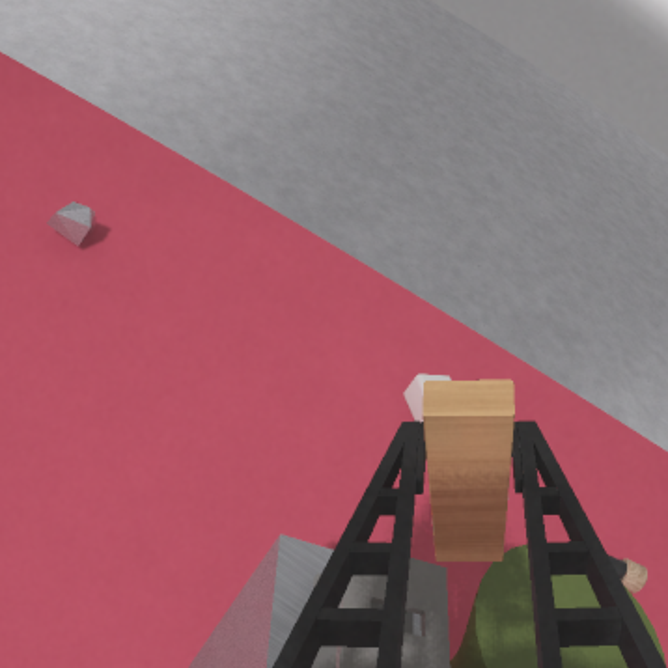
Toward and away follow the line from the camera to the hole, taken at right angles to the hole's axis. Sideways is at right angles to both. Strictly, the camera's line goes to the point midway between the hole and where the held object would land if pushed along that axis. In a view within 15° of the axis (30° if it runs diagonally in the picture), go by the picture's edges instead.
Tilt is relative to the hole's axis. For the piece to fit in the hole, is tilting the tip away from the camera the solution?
No
